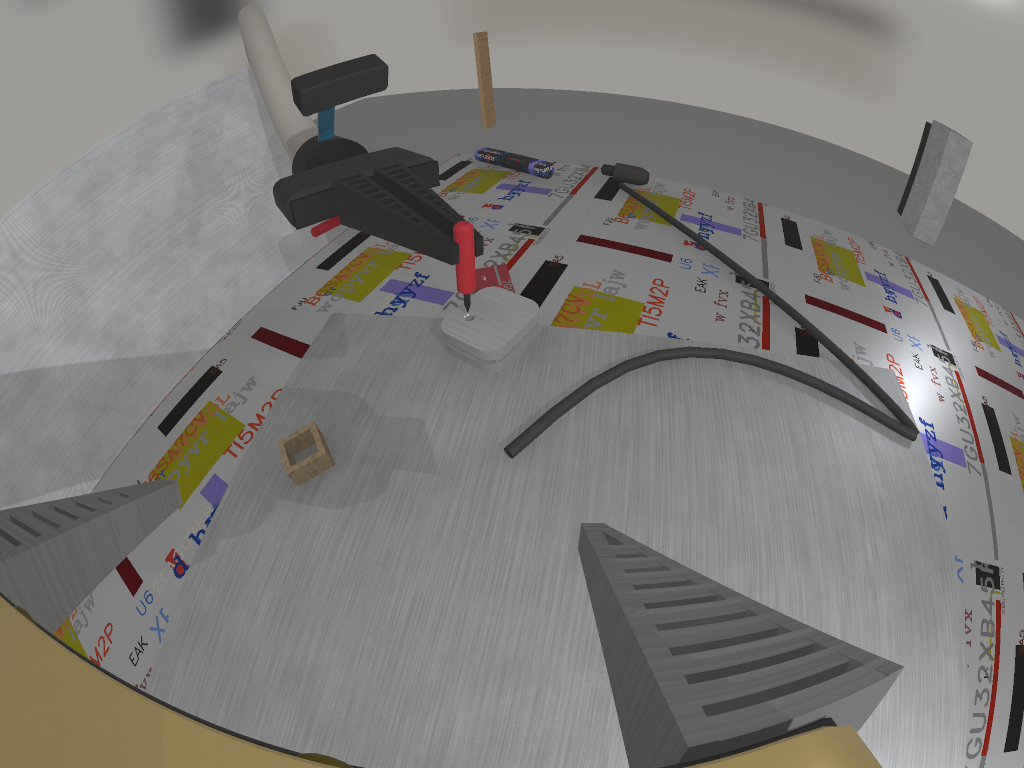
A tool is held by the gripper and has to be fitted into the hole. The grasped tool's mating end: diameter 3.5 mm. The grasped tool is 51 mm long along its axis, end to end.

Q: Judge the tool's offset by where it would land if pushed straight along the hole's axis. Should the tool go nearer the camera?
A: Yes

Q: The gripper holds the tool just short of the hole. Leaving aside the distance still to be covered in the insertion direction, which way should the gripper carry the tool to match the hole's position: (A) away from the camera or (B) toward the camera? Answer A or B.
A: B

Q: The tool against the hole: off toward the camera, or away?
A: away

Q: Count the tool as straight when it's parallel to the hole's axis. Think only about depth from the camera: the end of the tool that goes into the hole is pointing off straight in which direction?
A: Toward the camera

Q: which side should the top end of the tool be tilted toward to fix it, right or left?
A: left

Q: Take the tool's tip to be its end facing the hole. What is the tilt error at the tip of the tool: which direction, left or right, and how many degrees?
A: Left, 6°

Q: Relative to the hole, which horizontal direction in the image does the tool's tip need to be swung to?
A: Right
